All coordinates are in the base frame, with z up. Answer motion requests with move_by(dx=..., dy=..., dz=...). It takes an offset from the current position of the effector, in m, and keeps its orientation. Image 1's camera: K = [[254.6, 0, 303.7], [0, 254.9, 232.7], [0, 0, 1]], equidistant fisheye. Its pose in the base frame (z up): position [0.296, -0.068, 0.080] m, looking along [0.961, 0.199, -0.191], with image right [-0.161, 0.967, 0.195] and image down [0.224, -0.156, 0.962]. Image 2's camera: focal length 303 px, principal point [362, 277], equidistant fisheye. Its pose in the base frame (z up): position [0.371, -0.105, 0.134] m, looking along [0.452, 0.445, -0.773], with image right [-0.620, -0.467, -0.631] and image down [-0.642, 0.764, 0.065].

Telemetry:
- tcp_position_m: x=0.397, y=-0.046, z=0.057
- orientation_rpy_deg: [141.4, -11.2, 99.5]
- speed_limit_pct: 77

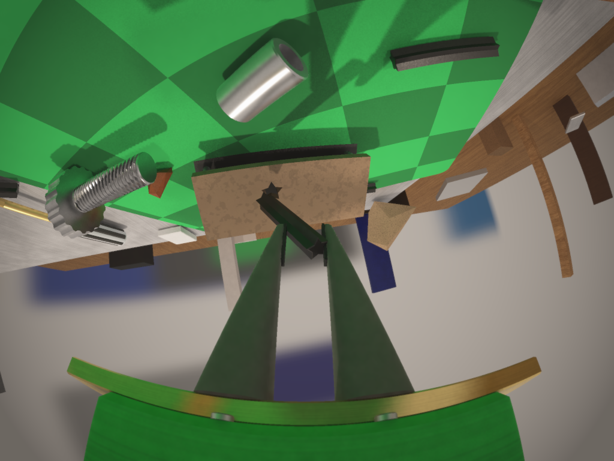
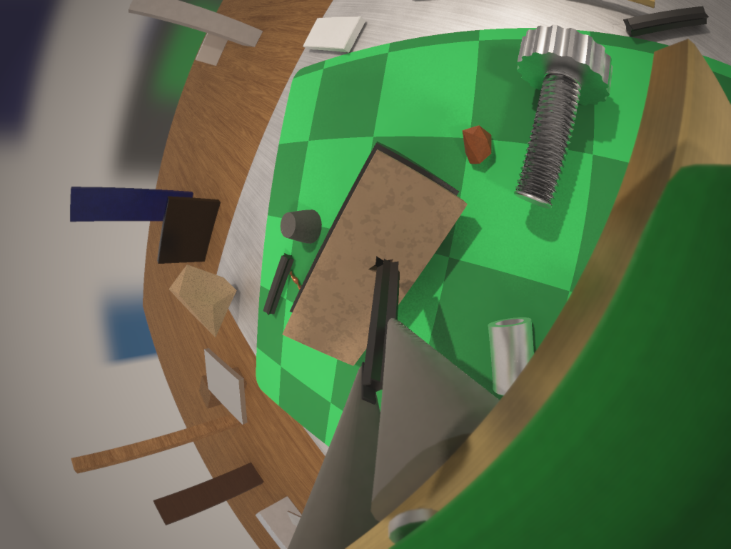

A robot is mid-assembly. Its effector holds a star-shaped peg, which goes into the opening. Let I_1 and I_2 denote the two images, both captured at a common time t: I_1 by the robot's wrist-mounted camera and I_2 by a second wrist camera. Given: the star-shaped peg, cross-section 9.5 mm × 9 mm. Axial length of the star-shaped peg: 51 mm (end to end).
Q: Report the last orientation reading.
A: [141.4, -11.2, 99.5]
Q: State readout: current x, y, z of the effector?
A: x=0.397, y=-0.046, z=0.057
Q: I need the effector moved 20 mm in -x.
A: move_by(dx=-0.020, dy=0.000, dz=0.000)
